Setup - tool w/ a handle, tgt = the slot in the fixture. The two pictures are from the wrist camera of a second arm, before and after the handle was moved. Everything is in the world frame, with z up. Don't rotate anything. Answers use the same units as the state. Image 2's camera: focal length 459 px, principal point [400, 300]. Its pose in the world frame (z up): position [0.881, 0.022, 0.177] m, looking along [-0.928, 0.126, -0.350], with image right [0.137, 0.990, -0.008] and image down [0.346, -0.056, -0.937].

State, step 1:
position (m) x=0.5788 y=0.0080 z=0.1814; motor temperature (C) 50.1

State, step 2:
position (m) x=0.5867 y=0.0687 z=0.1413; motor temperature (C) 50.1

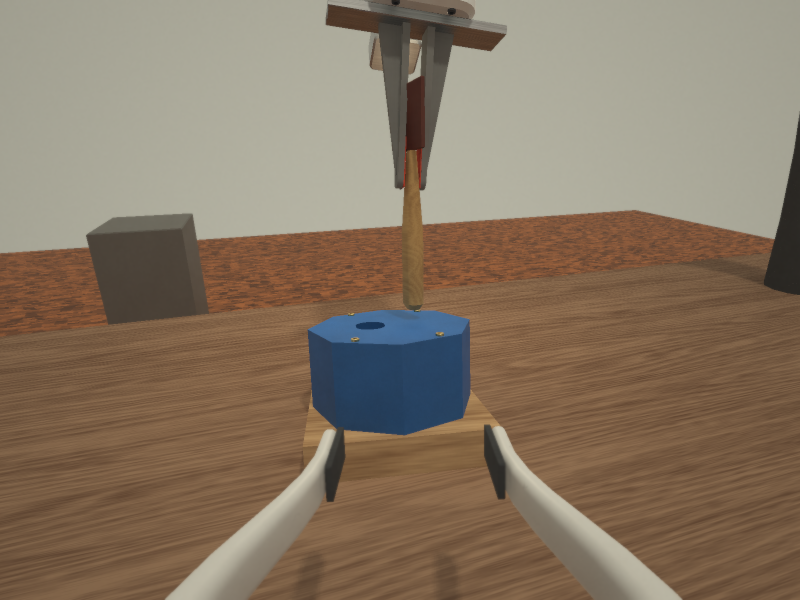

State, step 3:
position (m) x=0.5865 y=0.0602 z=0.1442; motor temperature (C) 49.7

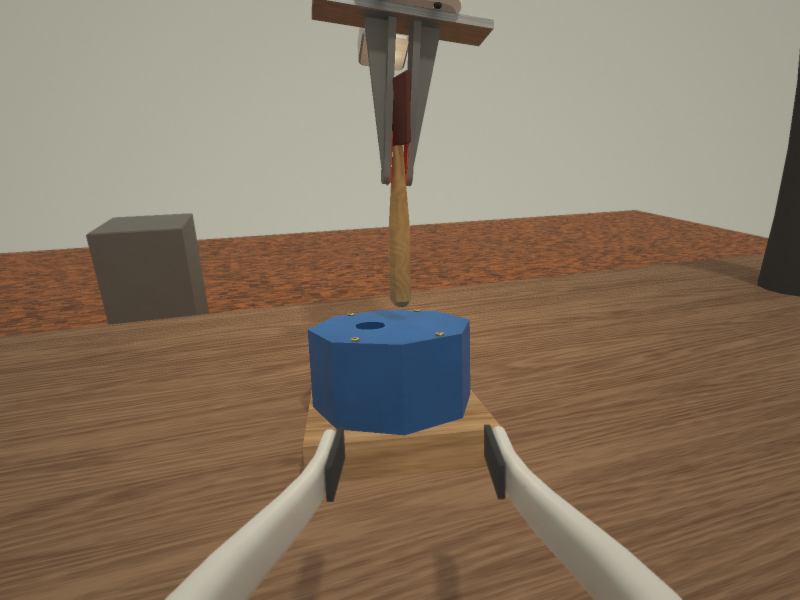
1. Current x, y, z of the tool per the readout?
x=0.5865 y=0.0602 z=0.1442
